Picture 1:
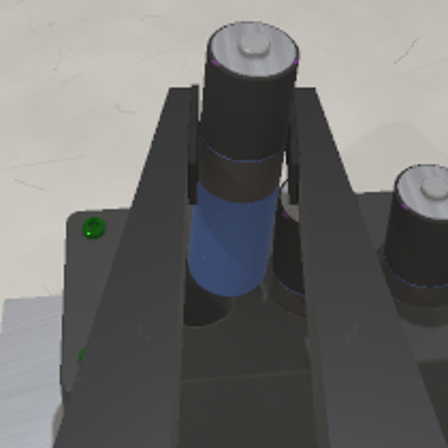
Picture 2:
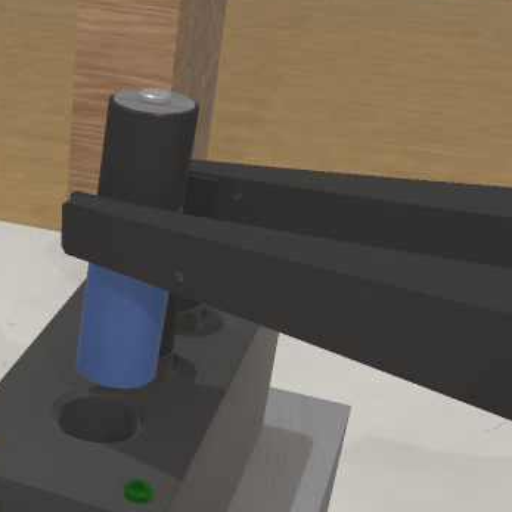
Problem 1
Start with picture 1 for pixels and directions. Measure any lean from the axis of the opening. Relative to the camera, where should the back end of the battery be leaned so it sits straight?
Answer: Away from the camera
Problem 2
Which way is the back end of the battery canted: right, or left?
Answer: It's canted right.
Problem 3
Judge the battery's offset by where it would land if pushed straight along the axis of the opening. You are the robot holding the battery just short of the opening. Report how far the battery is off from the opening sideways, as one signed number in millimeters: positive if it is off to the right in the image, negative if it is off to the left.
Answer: +6 mm
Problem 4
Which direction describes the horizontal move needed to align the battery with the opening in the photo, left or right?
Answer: Left
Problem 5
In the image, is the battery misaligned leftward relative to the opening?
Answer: No
